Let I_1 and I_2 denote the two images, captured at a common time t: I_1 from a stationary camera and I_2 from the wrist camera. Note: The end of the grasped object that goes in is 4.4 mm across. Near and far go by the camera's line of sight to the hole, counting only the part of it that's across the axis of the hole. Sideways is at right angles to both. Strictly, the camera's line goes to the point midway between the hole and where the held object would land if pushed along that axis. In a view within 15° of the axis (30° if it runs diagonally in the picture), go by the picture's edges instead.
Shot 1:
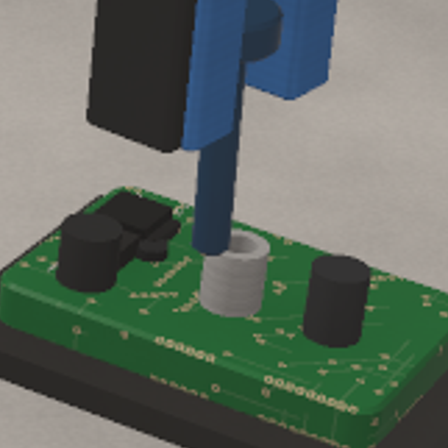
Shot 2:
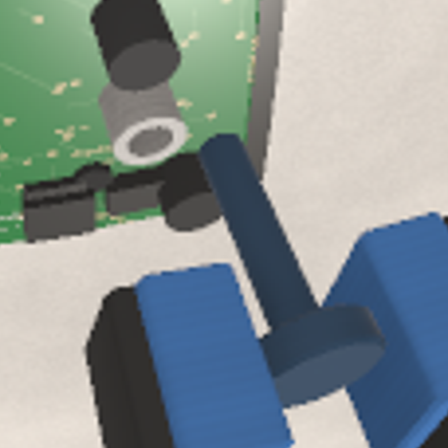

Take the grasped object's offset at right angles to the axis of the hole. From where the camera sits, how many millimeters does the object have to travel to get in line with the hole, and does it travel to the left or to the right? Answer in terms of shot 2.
6.0 mm, to the left
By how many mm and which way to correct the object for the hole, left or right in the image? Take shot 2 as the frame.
6.0 mm left
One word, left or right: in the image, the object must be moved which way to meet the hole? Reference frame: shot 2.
left
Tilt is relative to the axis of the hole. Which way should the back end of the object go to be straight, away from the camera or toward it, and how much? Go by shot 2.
Toward the camera, 3 degrees.
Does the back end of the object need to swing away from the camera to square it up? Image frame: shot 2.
No
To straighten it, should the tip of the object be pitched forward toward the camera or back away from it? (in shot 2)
The tip should be pitched back away from the camera.
